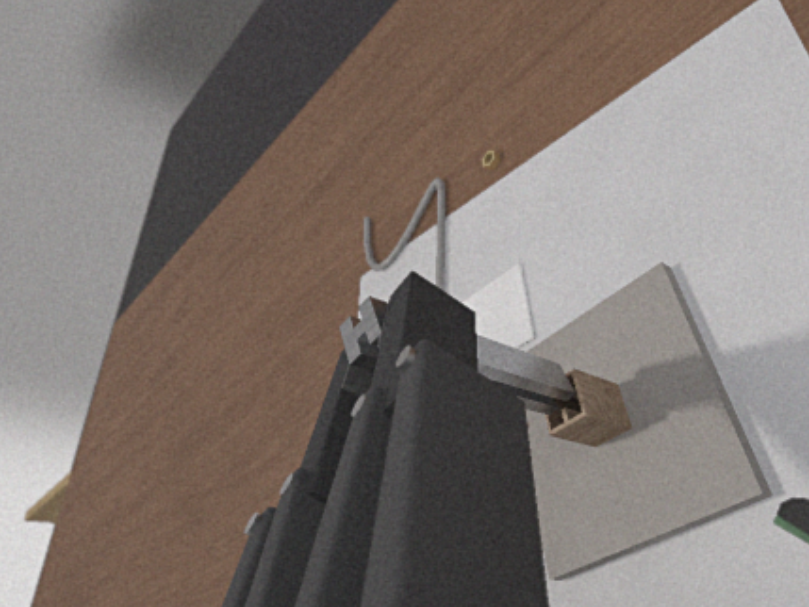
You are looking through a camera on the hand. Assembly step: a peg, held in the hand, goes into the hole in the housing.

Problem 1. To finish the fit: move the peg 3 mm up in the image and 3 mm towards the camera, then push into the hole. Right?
No. That move goes the wrong way. Swing the peg's rear end 7° away from the camera, pivoting on its tip. Twist it 12° clockwise, as seen from its rear end. Shift the peg 3 mm down in the image and 3 mm towards the camera. Then guide it straight in.
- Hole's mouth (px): (561, 401)
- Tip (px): (554, 389)
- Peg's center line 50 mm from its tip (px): (460, 360)
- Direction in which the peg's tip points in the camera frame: [0.64, 0.36, 0.68]
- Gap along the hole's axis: 1 mm
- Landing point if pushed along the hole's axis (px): (557, 390)
